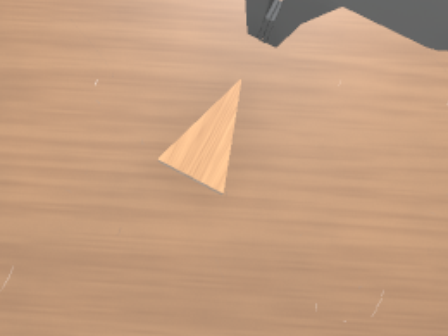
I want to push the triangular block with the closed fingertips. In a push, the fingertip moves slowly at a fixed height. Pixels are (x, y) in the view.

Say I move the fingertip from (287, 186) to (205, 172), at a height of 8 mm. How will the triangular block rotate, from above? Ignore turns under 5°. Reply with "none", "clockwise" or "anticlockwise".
clockwise
